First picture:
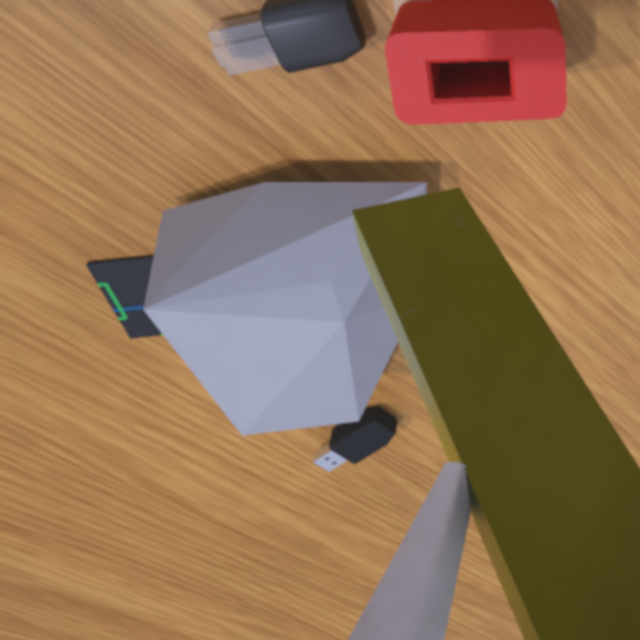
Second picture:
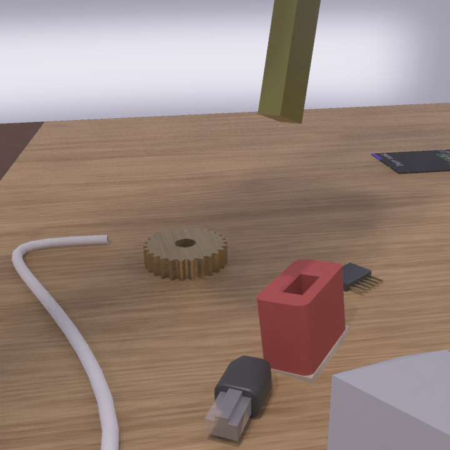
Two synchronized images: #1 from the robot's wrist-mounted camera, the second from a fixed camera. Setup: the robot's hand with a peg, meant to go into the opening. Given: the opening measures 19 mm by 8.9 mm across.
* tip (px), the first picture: (410, 219)
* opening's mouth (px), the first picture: (471, 81)
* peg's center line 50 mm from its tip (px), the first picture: (510, 410)
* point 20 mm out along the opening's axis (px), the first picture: (469, 110)
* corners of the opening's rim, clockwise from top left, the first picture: (429, 64), (509, 61), (511, 97), (434, 100)
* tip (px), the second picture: (280, 119)
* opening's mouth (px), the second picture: (300, 282)
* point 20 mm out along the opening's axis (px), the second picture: (297, 236)
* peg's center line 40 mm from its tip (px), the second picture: (297, 4)
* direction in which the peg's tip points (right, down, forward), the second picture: [-0.14, 0.99, 0.09]
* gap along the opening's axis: 69 mm
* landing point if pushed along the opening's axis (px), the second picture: (294, 292)
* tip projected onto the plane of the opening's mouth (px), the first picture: (433, 88)
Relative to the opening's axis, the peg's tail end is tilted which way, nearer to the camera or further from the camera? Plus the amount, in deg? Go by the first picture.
further, 1°
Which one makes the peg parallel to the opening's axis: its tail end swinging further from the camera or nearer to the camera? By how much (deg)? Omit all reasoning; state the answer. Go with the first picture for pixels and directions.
nearer, 1°
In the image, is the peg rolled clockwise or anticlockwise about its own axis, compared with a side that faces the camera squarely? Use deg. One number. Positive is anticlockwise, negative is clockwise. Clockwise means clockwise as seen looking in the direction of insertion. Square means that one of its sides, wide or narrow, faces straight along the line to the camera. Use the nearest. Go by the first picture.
-16
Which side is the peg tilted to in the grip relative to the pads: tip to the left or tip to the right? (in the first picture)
left
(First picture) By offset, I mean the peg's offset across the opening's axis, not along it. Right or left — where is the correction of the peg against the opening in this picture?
Right
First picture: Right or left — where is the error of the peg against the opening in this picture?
Left
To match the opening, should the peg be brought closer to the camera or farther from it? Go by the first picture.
Closer
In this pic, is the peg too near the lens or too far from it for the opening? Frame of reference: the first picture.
Too far
